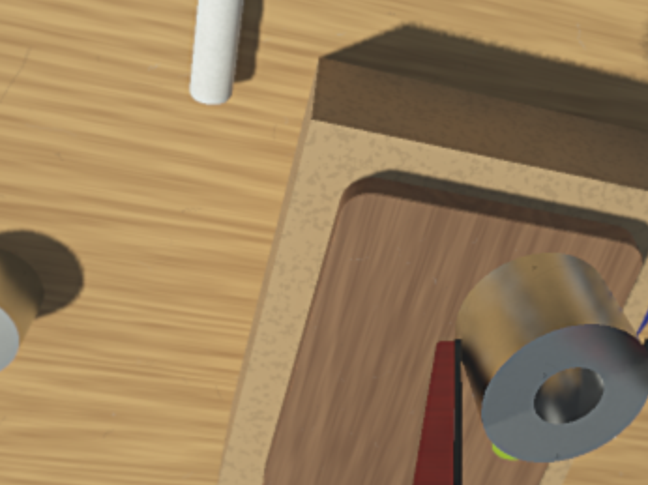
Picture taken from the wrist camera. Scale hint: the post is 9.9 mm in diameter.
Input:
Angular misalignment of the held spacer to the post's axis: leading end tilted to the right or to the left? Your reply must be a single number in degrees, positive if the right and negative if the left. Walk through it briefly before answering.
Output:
Leading end at [533, 318]
10 mm back along its center line: [552, 359]
If it were straight, that would be at [544, 361]
The difference has a component of 8.1 px to the right
At about 6.31 px/mm, that's 8.1 / 6.31 = 1.3 mm
Its rear end leans asin(1.3 / 10) = 7° that way, so its leading end points to the left
Final answer: -7
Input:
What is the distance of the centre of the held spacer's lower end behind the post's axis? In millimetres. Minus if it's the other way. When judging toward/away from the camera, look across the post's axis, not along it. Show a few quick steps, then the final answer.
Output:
Leading end at [533, 318], post at [516, 442]
Gap along the axis ≈ 11.7 mm
Pushed straight on, it lands at [521, 274]
Its miss has a component of 162.1 px toward the viewer
Scale that way ≈ 3.86 px/mm
Offset = 162.1 / 3.86 = 42.0 mm
Final answer: -42.0
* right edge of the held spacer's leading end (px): [608, 293]
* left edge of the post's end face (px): [492, 447]
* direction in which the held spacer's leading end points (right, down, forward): [-0.23, -0.42, 0.88]
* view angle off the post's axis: 50°
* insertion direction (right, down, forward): [-0.10, -0.44, 0.89]
